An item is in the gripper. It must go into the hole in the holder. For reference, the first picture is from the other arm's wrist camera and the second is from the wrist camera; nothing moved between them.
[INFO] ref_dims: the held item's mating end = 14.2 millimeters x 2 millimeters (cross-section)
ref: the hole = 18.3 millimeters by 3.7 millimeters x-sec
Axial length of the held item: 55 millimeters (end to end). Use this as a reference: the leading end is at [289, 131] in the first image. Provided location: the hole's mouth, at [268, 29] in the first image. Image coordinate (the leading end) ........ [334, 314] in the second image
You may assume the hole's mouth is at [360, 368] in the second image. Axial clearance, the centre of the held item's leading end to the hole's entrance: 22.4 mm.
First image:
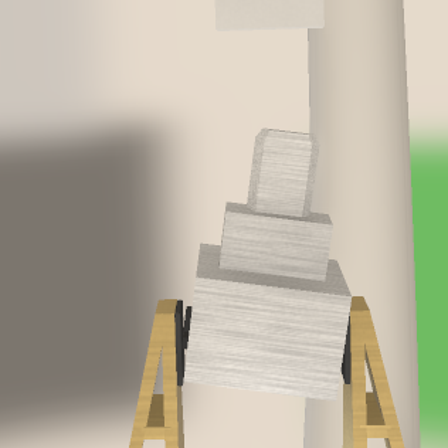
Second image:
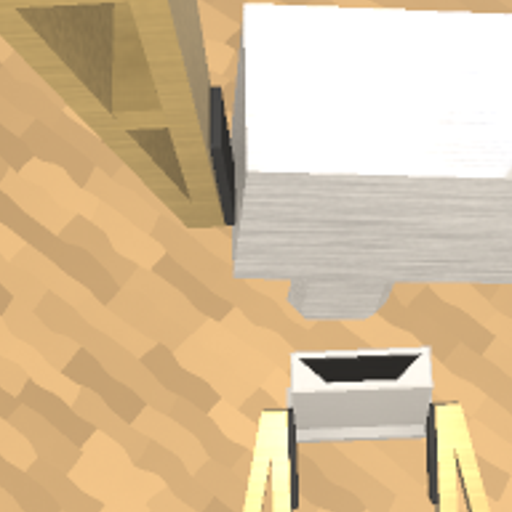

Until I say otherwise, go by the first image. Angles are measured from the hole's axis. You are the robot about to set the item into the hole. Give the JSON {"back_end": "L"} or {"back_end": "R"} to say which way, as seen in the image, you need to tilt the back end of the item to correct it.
{"back_end": "R"}

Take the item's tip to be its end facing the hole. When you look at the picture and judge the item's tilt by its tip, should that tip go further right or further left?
The tip should go further left.

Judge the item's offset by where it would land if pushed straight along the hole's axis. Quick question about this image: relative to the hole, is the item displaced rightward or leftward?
It's displaced rightward.

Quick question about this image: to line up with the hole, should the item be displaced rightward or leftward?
It should be displaced leftward.

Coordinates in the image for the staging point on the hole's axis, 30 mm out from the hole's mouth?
[271, 166]

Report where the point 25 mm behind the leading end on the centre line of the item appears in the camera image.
[274, 241]

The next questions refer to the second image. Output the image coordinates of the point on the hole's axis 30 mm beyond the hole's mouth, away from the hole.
[362, 290]

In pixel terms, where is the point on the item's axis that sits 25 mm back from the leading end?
[362, 231]

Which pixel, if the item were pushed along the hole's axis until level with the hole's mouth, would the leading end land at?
[336, 370]

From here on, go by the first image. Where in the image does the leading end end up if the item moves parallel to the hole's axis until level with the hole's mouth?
[287, 28]

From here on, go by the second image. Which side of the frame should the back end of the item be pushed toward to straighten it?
Left

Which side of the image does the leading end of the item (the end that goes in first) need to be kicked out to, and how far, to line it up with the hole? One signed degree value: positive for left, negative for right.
-8°

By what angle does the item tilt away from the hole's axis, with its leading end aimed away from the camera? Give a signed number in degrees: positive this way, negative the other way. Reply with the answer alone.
-1
